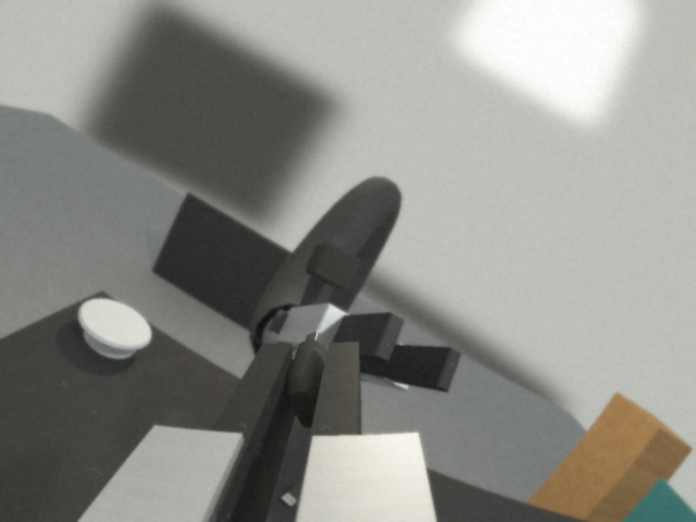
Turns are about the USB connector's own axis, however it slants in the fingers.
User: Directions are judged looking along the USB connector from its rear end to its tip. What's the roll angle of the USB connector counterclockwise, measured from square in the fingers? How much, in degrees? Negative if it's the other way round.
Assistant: 19
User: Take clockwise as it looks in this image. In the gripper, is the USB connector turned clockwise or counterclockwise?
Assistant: counterclockwise
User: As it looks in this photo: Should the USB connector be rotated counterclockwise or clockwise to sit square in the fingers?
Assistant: clockwise
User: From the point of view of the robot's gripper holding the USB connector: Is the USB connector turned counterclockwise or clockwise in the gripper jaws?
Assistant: counterclockwise
